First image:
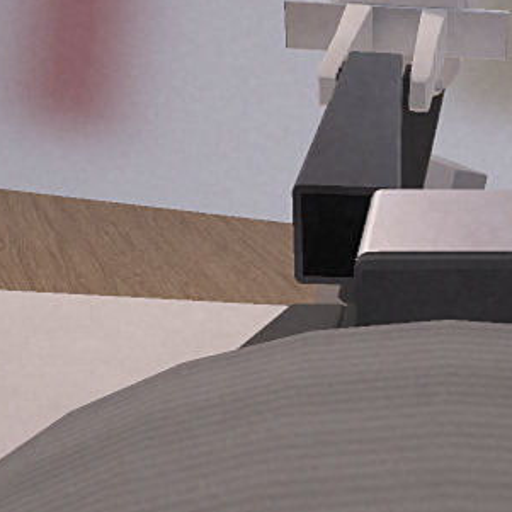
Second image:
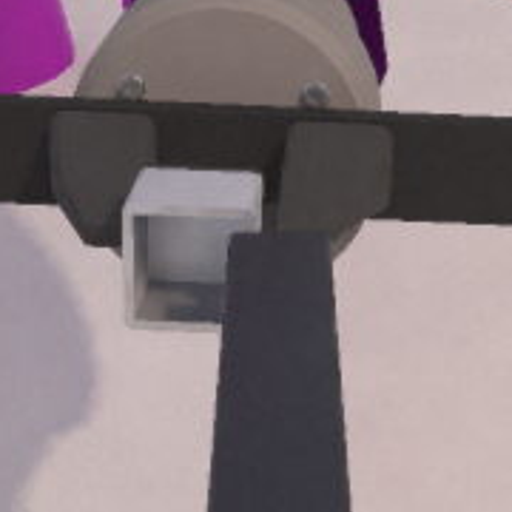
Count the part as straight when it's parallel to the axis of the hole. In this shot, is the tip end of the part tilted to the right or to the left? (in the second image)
It's tilted to the left.

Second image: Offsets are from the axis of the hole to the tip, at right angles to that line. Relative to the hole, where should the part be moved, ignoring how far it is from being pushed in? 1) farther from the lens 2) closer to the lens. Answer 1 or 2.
1

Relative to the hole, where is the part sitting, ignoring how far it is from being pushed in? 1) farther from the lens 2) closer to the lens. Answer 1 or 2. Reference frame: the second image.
2

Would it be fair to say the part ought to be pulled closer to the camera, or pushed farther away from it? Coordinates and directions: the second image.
pushed

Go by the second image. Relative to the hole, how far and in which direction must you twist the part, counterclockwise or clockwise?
Twist it 3° clockwise.

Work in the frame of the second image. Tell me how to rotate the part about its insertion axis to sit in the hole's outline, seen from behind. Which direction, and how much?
Clockwise, 3 degrees

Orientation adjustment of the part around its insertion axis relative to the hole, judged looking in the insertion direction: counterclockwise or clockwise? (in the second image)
clockwise

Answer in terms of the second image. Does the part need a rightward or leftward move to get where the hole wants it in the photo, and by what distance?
Leftward, 14 mm

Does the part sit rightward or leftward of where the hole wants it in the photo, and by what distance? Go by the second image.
Rightward, 14 mm

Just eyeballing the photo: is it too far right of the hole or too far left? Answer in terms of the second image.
It's too far right.
